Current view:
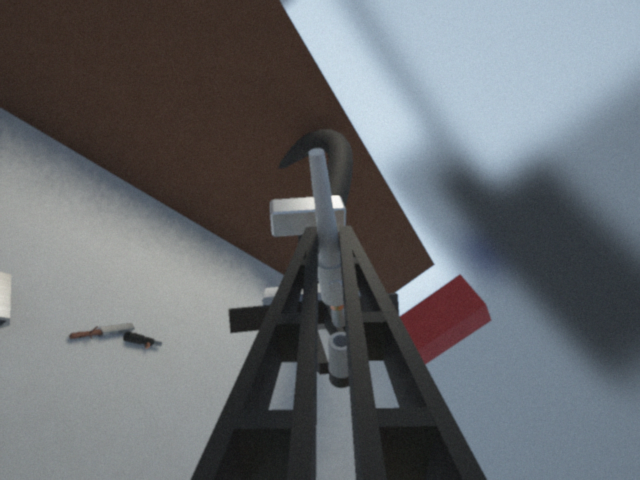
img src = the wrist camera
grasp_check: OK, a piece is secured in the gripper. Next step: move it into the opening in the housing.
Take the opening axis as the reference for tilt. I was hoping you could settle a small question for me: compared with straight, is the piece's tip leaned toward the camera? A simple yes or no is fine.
No
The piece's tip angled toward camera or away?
away
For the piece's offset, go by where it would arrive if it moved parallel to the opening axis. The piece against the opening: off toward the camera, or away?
away
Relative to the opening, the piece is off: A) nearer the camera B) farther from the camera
B
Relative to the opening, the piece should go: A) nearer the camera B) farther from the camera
A
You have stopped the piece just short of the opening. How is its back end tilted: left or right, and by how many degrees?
Left, 5°
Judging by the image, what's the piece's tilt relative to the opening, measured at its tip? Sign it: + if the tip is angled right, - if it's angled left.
5°
